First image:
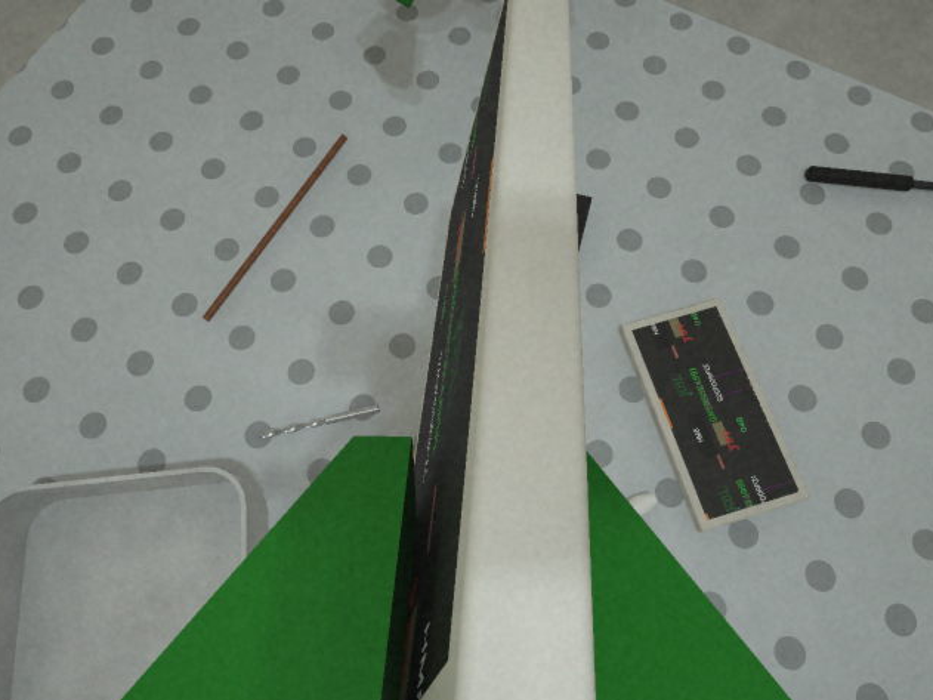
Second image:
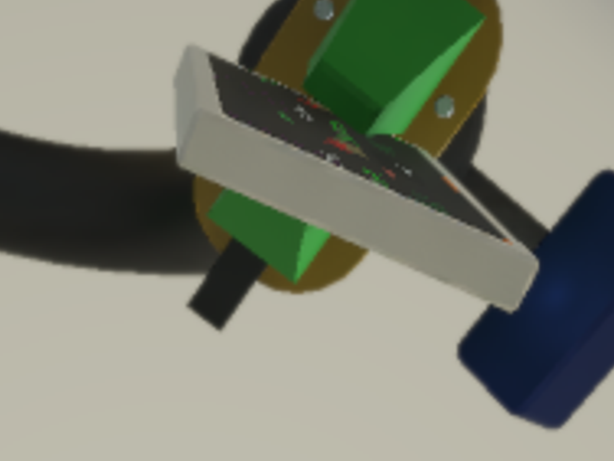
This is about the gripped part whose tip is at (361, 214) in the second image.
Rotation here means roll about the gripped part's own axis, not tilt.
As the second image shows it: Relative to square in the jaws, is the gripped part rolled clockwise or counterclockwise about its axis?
Counterclockwise
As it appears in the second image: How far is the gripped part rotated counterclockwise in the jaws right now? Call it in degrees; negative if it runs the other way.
12
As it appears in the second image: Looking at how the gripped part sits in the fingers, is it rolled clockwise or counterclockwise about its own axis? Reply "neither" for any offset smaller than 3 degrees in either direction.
Counterclockwise
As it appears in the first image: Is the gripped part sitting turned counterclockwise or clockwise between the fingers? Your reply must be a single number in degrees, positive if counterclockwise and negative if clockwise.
-12
